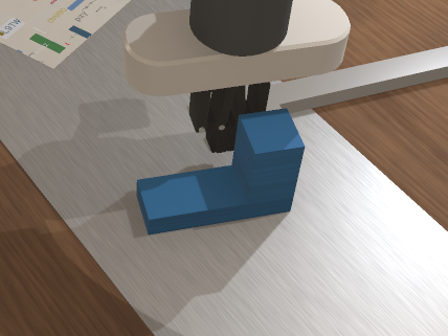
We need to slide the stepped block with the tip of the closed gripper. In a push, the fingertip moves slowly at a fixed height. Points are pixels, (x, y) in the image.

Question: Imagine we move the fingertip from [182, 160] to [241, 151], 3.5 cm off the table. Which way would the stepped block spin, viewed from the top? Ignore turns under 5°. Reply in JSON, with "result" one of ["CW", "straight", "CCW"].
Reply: {"result": "CW"}

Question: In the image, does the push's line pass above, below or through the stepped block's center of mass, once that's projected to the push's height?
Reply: Above it

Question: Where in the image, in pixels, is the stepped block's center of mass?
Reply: [239, 176]

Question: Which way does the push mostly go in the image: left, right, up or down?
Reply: right
